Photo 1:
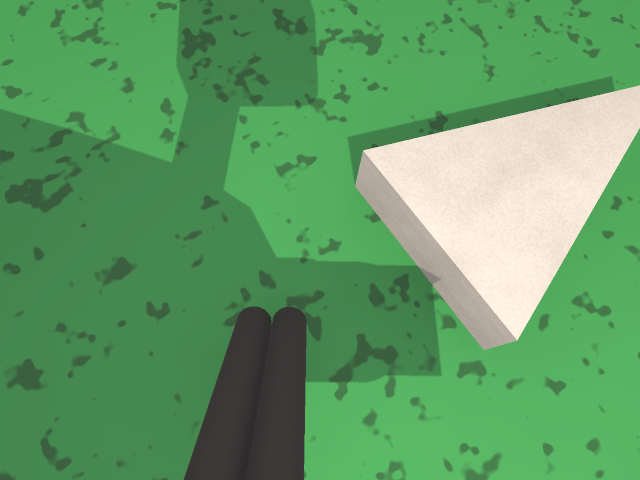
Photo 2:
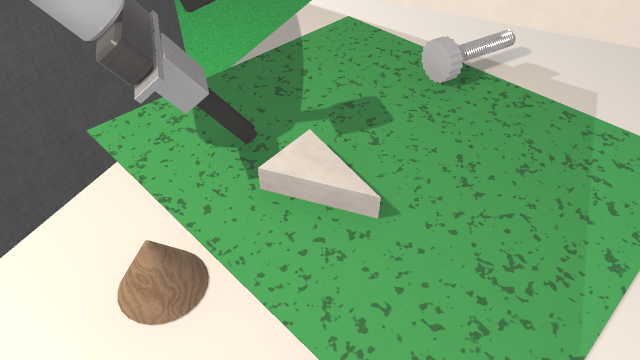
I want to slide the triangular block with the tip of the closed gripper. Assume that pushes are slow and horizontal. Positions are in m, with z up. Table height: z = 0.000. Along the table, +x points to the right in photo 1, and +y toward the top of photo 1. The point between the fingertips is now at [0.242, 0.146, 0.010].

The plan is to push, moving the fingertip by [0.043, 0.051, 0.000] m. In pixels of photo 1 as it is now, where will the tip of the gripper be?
[409, 174]

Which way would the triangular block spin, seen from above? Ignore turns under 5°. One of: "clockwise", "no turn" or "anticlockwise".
clockwise
